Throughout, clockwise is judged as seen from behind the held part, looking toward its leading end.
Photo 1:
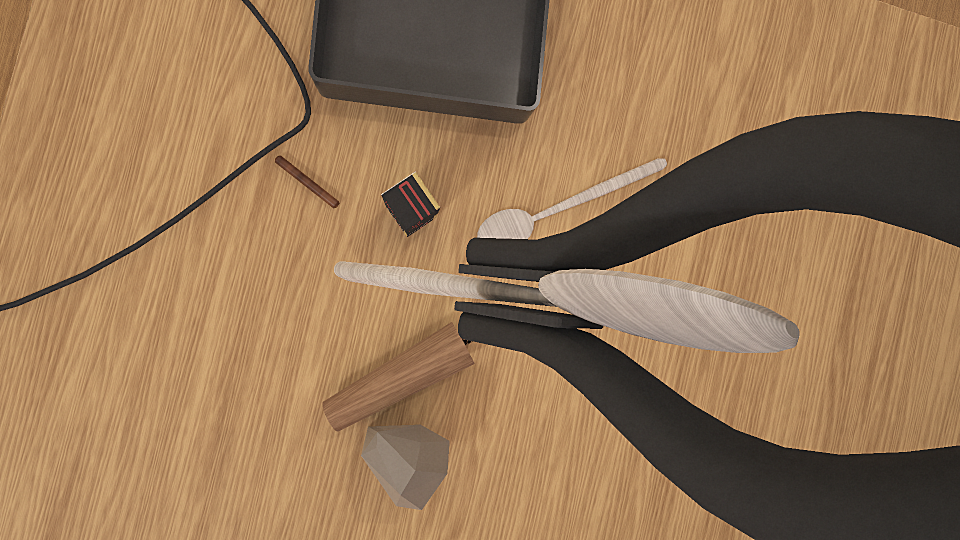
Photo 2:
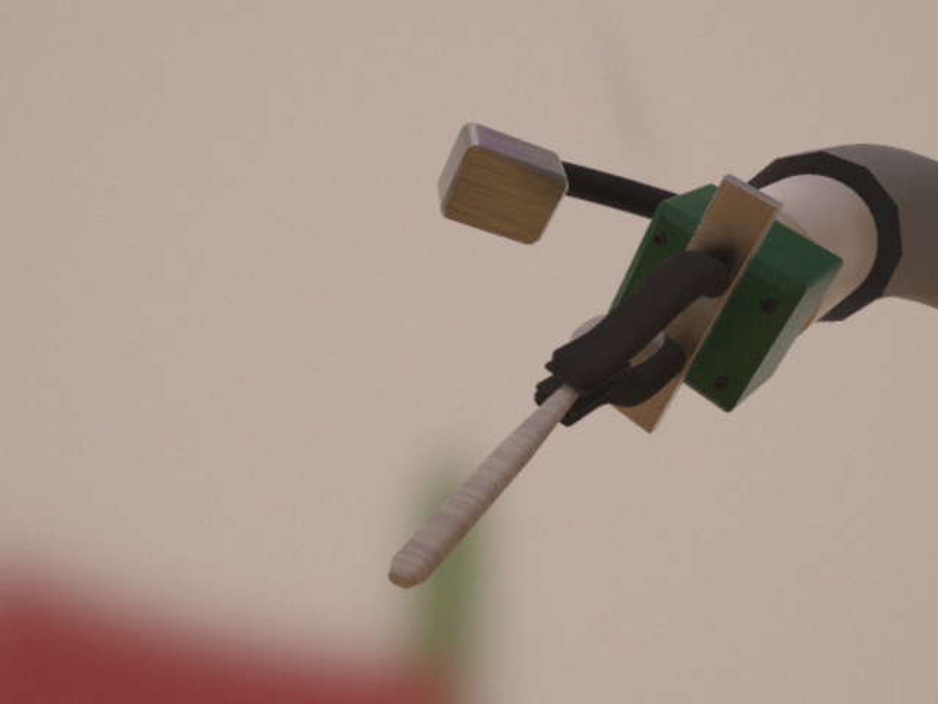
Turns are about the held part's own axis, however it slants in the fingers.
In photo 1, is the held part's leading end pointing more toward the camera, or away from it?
Away

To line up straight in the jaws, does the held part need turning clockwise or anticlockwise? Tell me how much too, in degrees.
Anticlockwise, 18 degrees
